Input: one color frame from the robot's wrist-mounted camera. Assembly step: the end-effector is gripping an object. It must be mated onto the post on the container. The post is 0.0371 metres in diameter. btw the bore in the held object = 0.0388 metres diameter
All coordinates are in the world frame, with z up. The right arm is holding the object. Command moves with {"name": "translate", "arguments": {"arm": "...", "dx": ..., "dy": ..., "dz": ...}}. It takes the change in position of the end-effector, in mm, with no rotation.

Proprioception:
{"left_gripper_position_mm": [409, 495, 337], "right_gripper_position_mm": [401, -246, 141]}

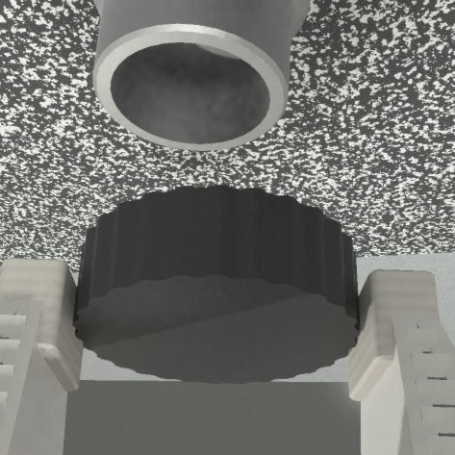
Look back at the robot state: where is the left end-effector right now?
[409, 495, 337]

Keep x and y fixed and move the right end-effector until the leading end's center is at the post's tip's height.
{"name": "translate", "arguments": {"arm": "right", "dx": 0, "dy": 0, "dz": -36}}
